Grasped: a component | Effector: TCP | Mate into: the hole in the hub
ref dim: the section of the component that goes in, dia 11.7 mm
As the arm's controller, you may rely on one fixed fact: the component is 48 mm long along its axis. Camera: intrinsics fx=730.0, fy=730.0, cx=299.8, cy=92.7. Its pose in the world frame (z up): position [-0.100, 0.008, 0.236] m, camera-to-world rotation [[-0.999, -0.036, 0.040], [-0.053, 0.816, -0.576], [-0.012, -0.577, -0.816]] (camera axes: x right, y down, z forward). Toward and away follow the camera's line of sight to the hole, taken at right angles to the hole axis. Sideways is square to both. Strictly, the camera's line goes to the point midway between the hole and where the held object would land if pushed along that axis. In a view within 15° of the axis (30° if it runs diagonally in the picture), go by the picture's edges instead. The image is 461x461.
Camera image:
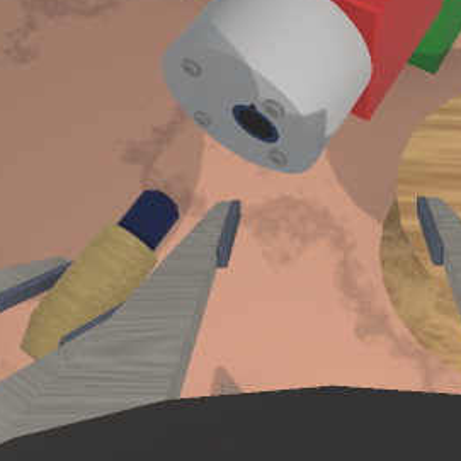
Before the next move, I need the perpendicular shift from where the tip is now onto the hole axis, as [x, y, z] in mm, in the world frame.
[-5.7, 3.0, -2.4]

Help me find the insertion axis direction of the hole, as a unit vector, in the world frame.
[-0.47, -0.88, 0.00]

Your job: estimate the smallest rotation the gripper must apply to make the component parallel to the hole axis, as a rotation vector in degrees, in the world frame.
[0, 0, 0]
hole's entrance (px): [255, 124]
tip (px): [165, 199]
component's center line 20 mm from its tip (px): [115, 262]
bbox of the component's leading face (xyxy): [152, 189, 177, 209]
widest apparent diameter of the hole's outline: 42 px
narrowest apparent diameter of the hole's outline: 18 px
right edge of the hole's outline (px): [271, 136]
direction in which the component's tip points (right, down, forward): [0.51, -0.70, 0.49]
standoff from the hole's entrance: 32.7 mm
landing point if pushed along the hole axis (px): [235, 109]
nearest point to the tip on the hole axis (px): [186, 215]
